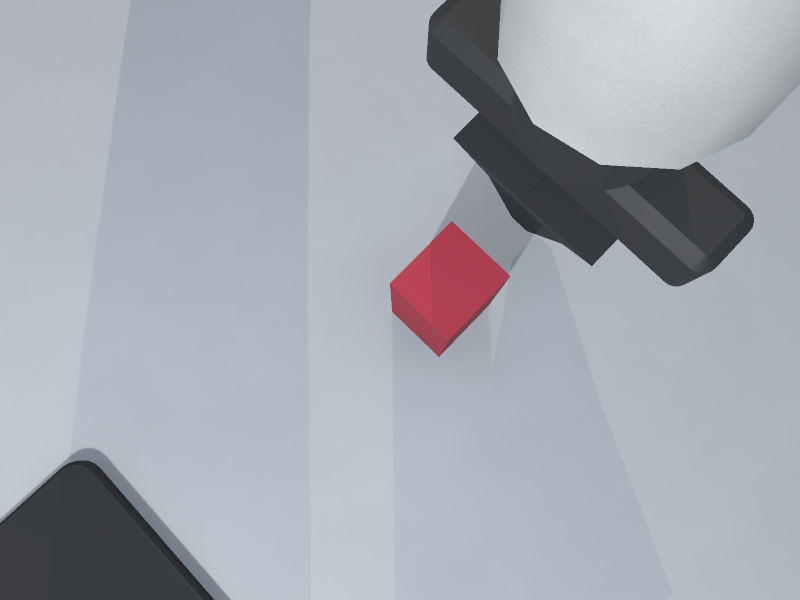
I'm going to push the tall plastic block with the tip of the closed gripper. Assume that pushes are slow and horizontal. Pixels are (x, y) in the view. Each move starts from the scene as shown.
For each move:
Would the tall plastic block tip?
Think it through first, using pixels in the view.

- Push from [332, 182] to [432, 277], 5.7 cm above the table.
Center of mass: [444, 295]
The push is 5.7 cm up, and the edge of the base is 1.4 cm past the center of mass.
Tipping takes table friction over about 0.2, and most tables have more.
Answer: Yes

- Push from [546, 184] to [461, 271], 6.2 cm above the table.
Center of mass: [444, 295]
The push is 6.2 cm up, and the edge of the base is 1.5 cm past the center of mass.
Tipping takes table friction over about 0.2, and most tables have more.
Answer: Yes
